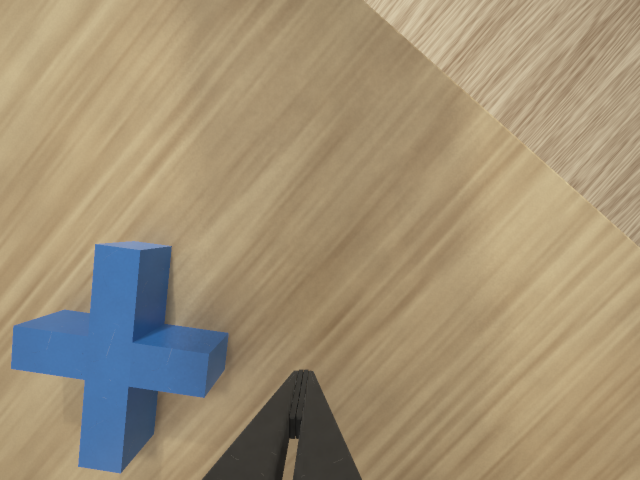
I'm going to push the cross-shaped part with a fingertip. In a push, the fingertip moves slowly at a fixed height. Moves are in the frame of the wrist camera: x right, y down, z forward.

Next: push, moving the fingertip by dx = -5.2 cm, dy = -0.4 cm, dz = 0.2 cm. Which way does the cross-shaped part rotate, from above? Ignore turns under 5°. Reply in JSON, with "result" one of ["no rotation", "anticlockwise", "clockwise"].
{"result": "no rotation"}
